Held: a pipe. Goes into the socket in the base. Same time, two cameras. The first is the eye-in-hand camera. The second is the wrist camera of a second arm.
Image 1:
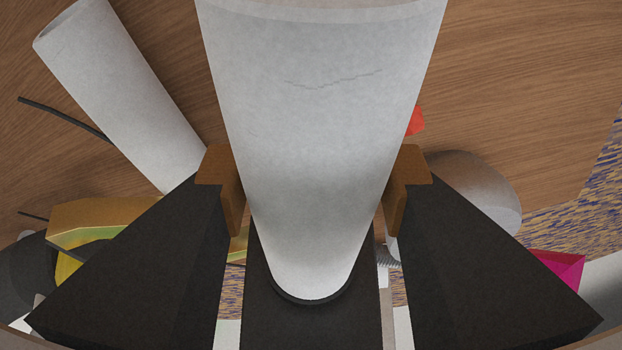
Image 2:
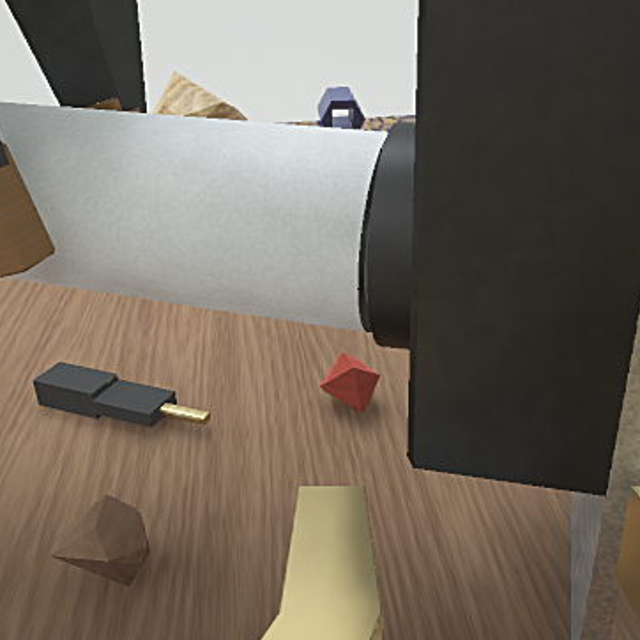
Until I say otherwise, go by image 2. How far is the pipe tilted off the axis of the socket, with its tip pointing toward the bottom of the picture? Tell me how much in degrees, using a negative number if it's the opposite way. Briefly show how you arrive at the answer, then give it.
Tip at (382, 234)
50 mm back along its center line: (125, 205)
If it were straight, that would be at (124, 218)
The difference has a component of 13.4 px toward the top of the picture
At about 5.33 px/mm, that's 13.4 / 5.33 = 2.5 mm
Its tail end leans asin(2.5 / 50) = 3° that way, so its tip points toward the bottom of the picture
Answer: 3
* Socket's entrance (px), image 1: (310, 260)
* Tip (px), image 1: (310, 259)
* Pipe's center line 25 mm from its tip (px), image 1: (311, 236)
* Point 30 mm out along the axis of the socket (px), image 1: (309, 228)
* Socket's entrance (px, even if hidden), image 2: (391, 236)
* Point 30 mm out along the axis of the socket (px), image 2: (229, 226)
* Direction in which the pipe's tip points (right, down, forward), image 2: [0.95, 0.15, -0.27]
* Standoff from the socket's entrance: 1.6 mm
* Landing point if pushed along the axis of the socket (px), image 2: (392, 235)
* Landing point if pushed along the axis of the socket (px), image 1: (310, 260)
